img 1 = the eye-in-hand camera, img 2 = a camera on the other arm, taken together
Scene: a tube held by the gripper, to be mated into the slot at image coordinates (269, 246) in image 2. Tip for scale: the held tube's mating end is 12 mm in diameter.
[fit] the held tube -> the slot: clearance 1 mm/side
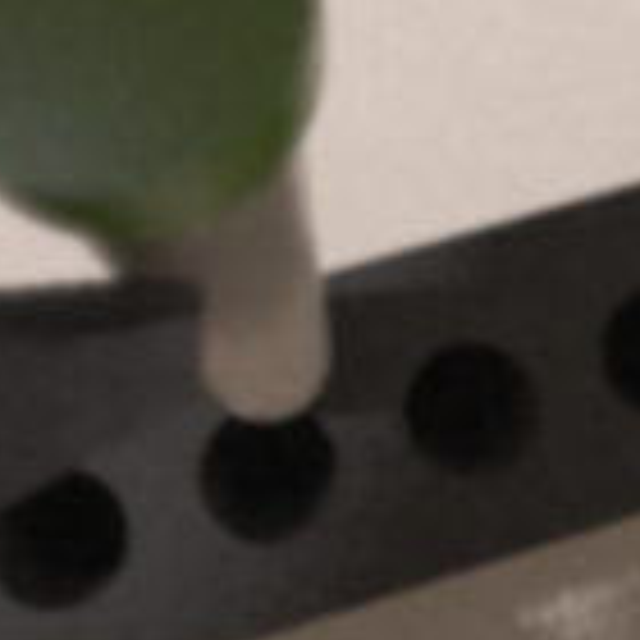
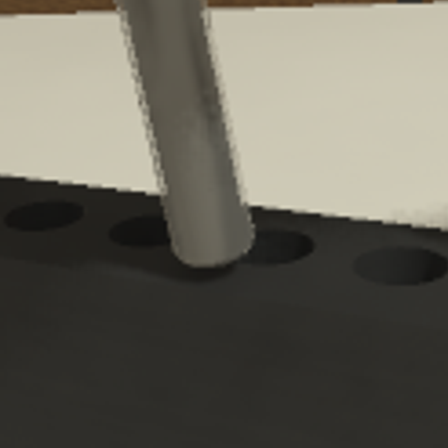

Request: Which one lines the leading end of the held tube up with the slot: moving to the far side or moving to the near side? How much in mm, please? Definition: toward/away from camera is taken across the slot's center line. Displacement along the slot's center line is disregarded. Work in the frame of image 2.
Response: 8.4 mm to the far side
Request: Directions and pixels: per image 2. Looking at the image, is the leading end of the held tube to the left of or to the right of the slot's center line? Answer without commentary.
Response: Left
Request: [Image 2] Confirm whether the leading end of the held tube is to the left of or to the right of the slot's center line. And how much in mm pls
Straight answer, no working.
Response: 8.0 mm left
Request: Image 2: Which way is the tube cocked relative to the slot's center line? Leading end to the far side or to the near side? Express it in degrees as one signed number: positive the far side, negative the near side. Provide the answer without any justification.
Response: 8
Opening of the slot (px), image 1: (268, 473)
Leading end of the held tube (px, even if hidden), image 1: (267, 357)
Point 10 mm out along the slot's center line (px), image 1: (263, 488)
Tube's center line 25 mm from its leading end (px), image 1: (251, 320)
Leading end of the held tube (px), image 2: (215, 247)
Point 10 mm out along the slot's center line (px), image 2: (265, 185)
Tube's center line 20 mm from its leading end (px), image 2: (188, 125)
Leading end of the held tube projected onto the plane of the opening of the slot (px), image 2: (216, 272)
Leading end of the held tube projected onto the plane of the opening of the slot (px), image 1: (269, 355)
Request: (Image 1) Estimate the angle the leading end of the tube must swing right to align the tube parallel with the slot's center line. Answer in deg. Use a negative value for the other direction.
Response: 0
